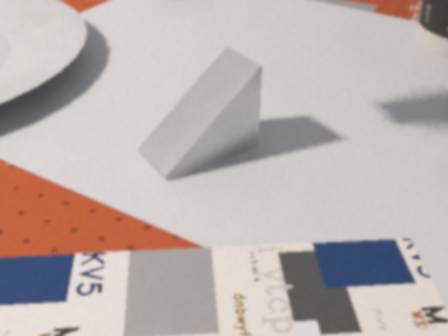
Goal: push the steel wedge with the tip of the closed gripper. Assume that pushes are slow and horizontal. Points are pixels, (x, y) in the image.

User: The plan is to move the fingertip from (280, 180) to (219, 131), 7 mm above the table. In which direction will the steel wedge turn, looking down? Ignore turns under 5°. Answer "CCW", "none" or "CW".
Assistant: CCW
